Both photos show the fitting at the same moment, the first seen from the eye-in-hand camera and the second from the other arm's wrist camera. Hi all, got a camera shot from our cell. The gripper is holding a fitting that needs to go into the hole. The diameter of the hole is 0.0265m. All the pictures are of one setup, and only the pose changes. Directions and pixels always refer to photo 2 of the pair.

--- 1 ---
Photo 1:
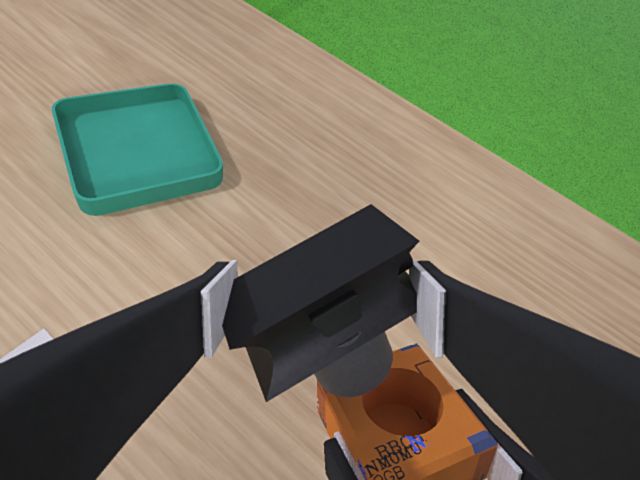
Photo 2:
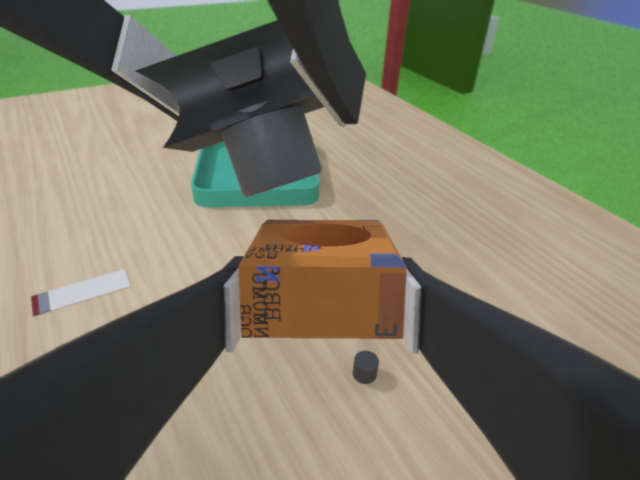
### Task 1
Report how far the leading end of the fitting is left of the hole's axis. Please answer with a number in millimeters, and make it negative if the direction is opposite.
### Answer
+12.7
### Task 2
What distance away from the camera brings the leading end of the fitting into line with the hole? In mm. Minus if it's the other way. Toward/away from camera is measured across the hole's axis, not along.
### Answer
-9.9
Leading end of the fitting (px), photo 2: (283, 185)
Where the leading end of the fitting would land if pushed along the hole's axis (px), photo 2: (284, 226)
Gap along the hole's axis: 13.0 mm

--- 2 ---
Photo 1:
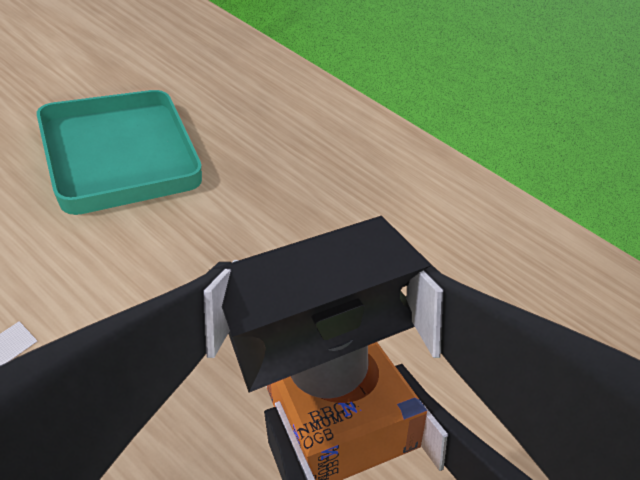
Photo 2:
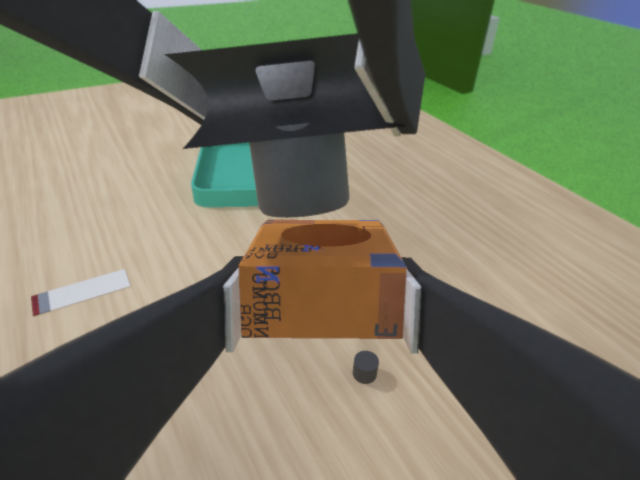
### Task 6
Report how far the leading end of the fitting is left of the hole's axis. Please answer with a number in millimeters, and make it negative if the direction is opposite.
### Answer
+6.2
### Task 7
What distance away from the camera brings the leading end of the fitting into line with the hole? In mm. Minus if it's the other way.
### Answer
+3.8
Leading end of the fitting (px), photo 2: (304, 205)
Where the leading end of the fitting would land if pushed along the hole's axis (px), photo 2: (304, 237)
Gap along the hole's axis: 9.1 mm
